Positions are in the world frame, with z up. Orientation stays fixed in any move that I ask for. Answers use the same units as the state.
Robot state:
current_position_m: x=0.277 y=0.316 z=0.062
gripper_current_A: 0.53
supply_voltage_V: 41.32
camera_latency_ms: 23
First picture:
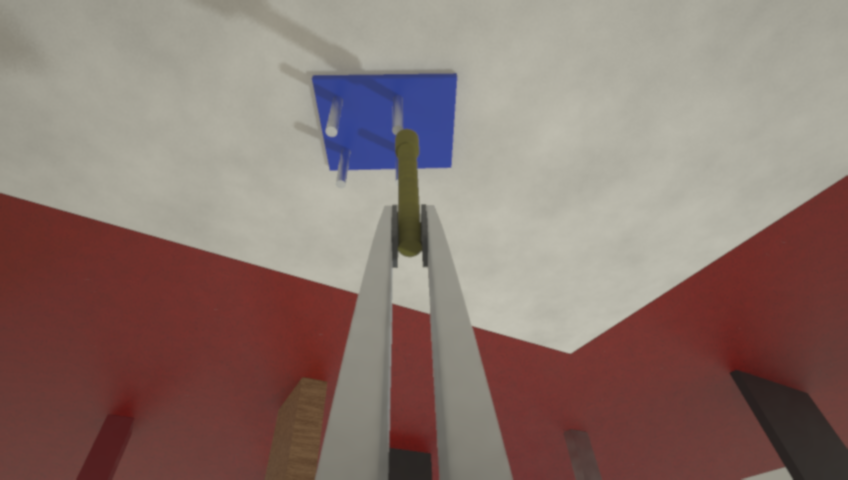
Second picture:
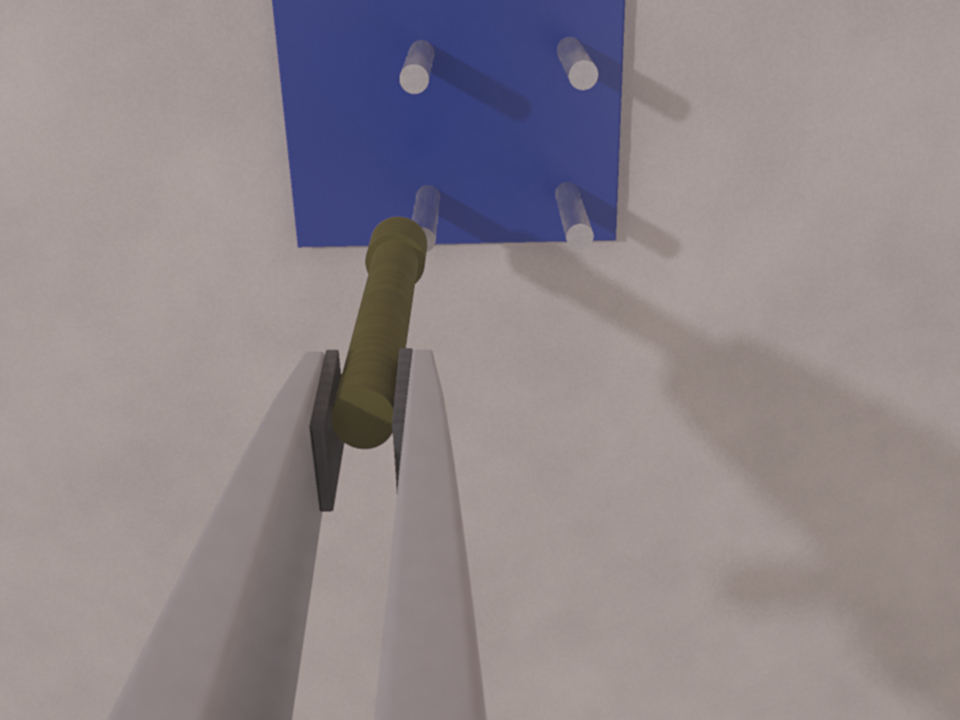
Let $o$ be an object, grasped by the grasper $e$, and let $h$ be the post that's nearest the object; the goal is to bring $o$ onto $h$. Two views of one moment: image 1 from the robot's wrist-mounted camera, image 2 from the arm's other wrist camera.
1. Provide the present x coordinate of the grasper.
0.277 m
